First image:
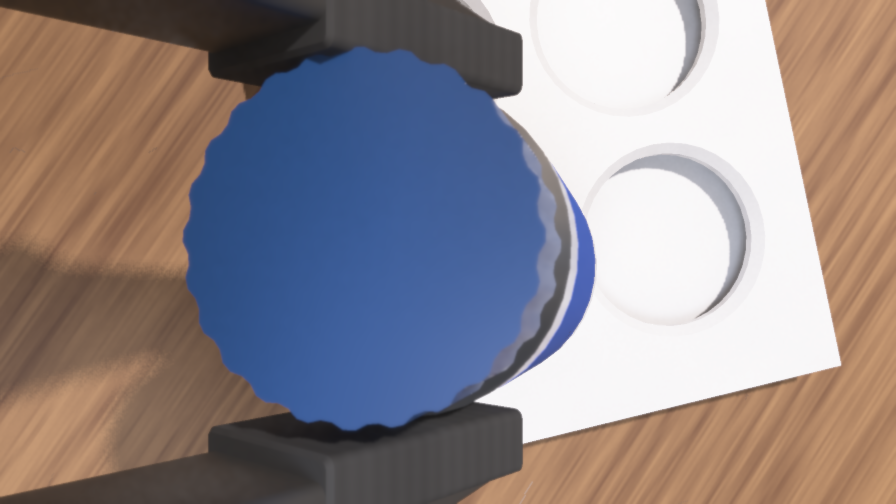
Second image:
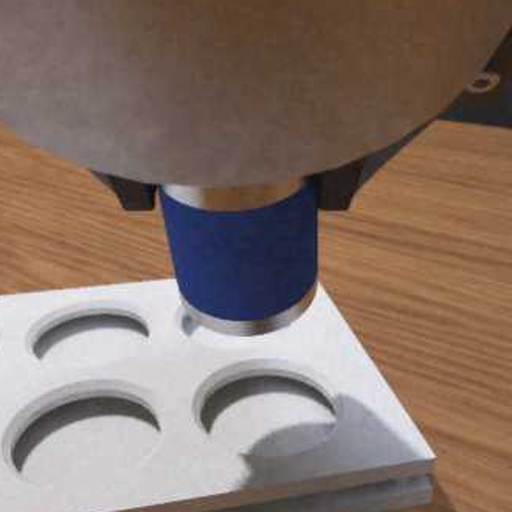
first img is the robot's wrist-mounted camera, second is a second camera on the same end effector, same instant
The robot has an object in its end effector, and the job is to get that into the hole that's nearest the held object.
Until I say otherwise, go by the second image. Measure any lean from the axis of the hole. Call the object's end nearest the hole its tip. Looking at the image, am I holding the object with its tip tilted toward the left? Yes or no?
No
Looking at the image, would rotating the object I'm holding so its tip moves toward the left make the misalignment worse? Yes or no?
No
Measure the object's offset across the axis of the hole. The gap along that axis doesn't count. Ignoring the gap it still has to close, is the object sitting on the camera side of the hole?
No
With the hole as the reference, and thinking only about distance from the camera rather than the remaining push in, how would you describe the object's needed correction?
Closer to the camera
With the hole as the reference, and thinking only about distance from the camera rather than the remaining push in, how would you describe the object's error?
Further from the camera than the target
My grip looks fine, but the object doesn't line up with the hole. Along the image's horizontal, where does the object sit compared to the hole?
To the left of it.
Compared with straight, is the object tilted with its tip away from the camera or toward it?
It's tilted with its tip away from the camera.
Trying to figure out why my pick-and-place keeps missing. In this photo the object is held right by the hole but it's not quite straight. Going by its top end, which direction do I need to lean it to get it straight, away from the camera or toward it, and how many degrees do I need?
Away from the camera, 19.2°
